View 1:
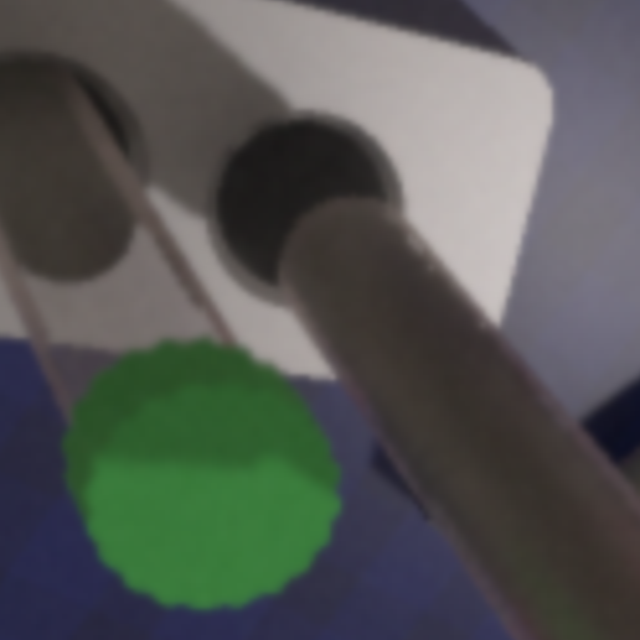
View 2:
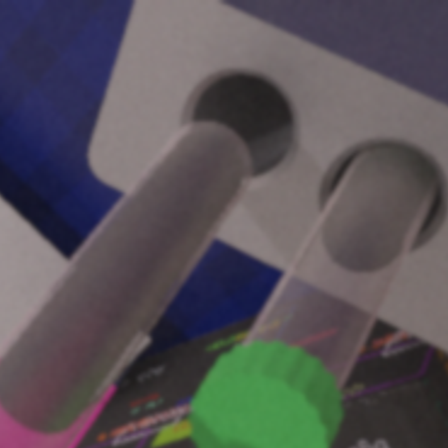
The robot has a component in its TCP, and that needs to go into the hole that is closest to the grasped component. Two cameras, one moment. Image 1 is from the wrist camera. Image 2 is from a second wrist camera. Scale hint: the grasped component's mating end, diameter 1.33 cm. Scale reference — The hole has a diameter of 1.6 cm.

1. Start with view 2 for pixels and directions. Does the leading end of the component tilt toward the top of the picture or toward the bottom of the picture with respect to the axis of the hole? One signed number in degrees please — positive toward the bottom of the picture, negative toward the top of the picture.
0
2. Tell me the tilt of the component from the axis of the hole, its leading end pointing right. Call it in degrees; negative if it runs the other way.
0
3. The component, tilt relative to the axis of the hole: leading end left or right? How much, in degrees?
0°
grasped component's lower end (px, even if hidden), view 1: (350, 266)
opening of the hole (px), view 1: (307, 213)
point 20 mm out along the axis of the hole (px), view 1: (375, 305)
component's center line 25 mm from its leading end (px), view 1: (445, 392)
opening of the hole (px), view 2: (238, 131)
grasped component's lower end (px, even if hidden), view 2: (210, 163)
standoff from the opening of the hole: 12 mm
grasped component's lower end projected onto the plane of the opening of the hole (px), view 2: (236, 129)
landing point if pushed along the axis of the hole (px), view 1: (311, 215)
